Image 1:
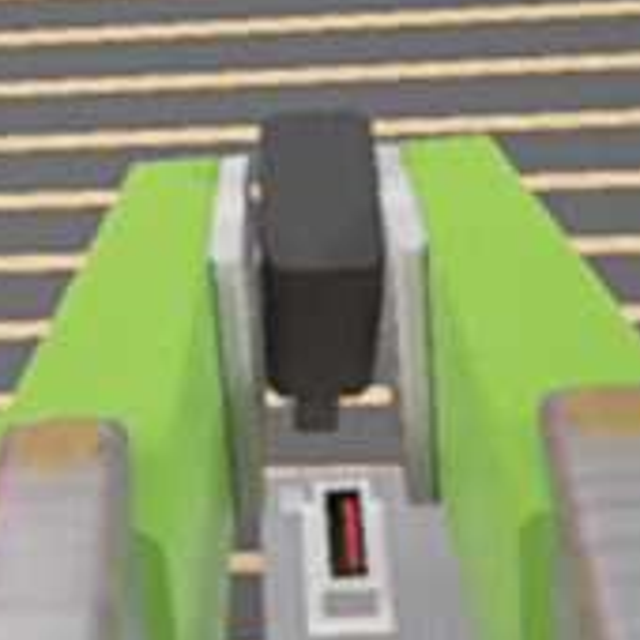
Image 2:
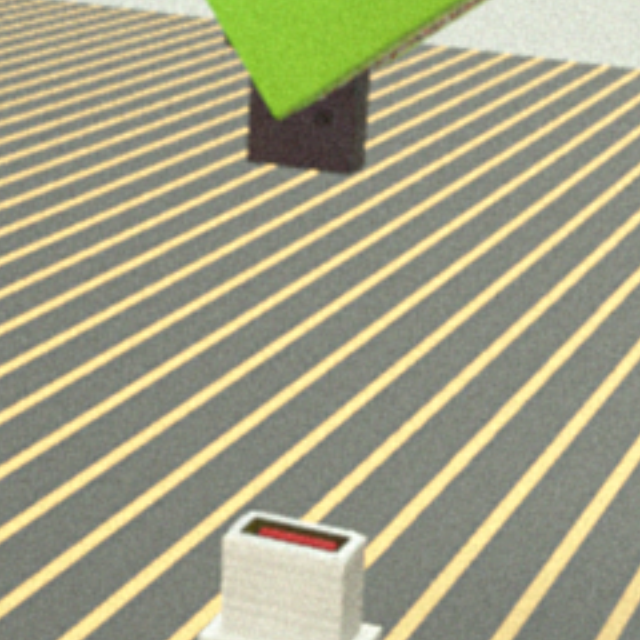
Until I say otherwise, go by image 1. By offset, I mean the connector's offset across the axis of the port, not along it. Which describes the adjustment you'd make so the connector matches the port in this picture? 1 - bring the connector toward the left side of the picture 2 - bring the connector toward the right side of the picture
2
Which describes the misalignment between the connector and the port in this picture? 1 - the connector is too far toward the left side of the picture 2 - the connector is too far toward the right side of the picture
1
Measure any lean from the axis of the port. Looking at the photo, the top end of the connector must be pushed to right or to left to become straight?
left
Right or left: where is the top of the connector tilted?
right
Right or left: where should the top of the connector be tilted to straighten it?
left
